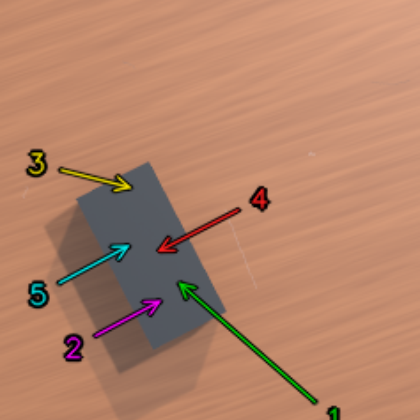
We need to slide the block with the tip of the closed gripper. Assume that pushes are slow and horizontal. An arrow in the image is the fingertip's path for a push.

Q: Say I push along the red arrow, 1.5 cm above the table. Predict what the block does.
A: It slides along with almost no turn.
